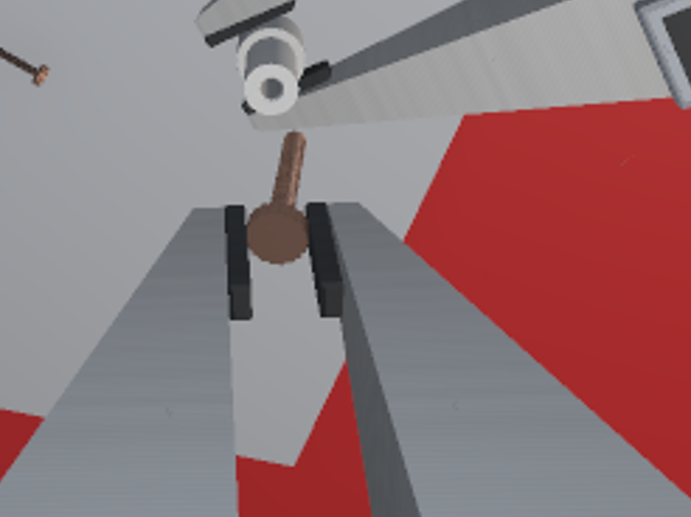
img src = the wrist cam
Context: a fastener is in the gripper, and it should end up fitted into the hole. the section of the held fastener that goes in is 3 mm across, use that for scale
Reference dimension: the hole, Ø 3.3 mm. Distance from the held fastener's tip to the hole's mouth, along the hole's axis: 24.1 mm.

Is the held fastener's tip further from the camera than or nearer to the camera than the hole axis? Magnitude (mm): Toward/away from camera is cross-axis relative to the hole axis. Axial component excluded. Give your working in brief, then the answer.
Leading end at (295, 140), hole at (271, 89)
Gap along the axis ≈ 24.1 mm
Pushed straight in, it lands at (291, 80)
Its miss has a component of 8.5 px nearer to the camera
Scale that way ≈ 6.19 px/mm
Offset = 8.5 / 6.19 = 1.4 mm
So: 1.4 mm nearer
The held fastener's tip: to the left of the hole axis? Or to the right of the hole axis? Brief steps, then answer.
Leading end at (295, 140), hole at (271, 89)
Gap along the axis ≈ 24.1 mm
Pushed straight in, it lands at (291, 80)
Its miss has a component of 20.5 px to the right
Scale that way ≈ 6.6 px/mm
Offset = 20.5 / 6.6 = 3.1 mm
So: Right
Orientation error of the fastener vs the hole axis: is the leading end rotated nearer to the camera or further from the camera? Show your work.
If it were straight, the fastener would be seen about 22° from end-on
It's seen about 32° from end-on
Its rear end leans 32 - 22 = 10° further from the camera, so its leading end points nearer to the camera
So: Nearer
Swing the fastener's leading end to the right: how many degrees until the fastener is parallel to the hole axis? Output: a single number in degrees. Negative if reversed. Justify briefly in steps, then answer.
Leading end at (295, 140)
20 mm back along its center line: (277, 231)
If it were straight, that would be at (299, 207)
The difference has a component of 22.9 px to the left
At about 8.9 px/mm, that's 22.9 / 8.9 = 2.6 mm
Its rear end leans asin(2.6 / 20) = 7° that way, so its leading end points to the right
So: -7
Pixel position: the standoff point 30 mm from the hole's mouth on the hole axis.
(271, 168)
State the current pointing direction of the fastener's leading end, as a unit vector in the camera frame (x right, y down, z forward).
[0.22, -0.47, 0.85]
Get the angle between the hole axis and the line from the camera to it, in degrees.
19
